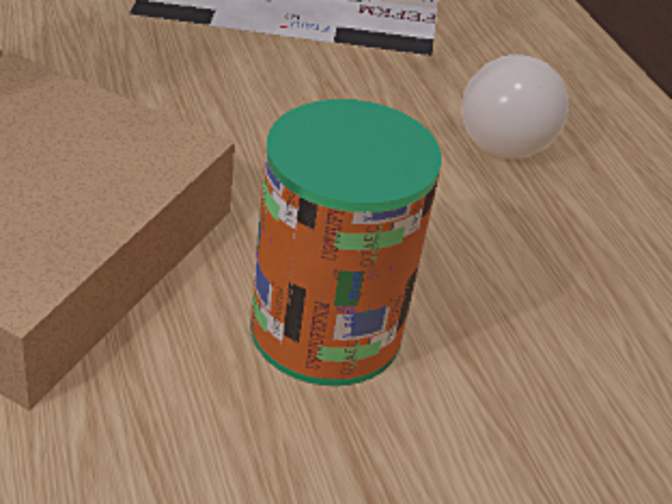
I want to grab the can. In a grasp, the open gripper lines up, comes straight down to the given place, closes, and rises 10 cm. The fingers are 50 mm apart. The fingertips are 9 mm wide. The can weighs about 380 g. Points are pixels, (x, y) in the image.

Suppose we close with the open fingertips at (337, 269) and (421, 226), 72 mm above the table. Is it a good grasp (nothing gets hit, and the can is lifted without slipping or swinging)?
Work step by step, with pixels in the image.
Way in: a finger hits the can at (441, 158).
Answer: No.
